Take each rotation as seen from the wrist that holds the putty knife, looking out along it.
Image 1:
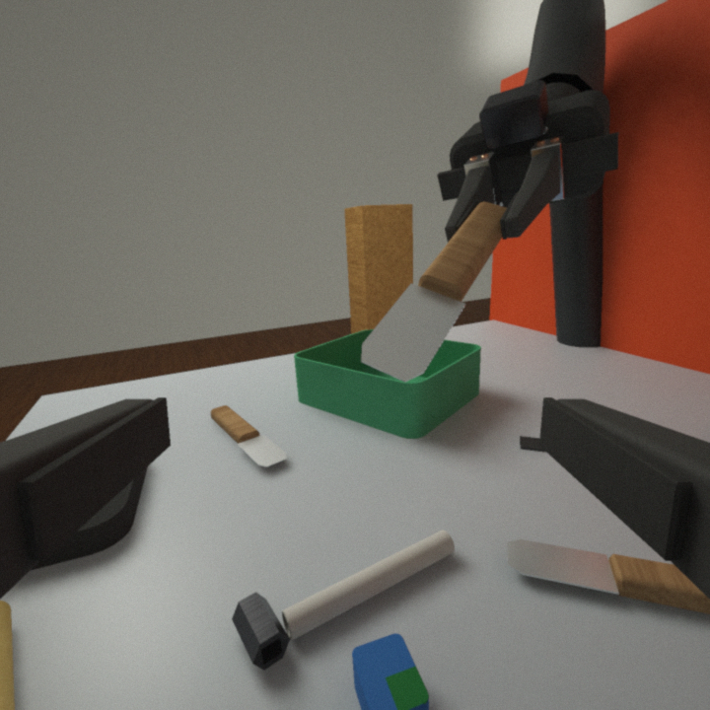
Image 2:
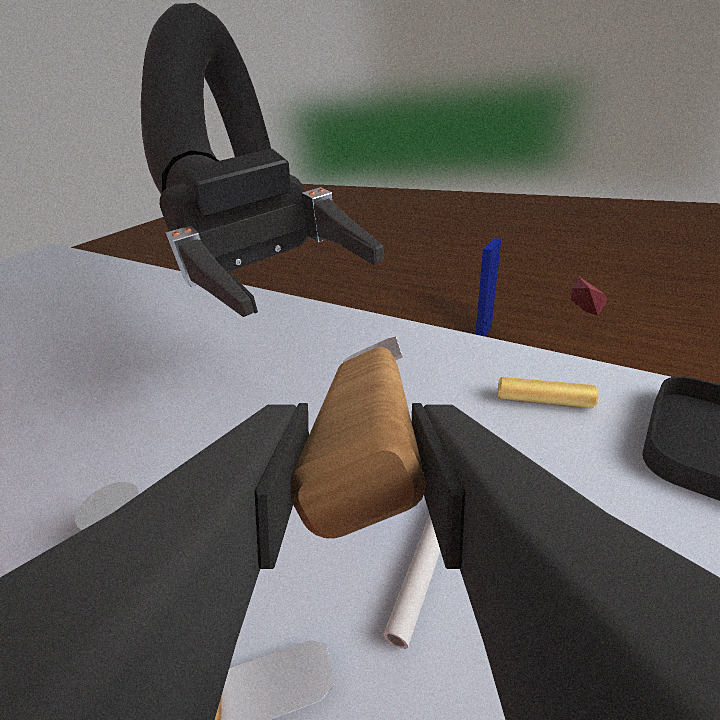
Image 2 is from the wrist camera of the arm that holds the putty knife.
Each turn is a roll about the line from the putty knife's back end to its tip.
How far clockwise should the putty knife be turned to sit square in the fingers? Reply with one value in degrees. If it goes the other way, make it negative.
25
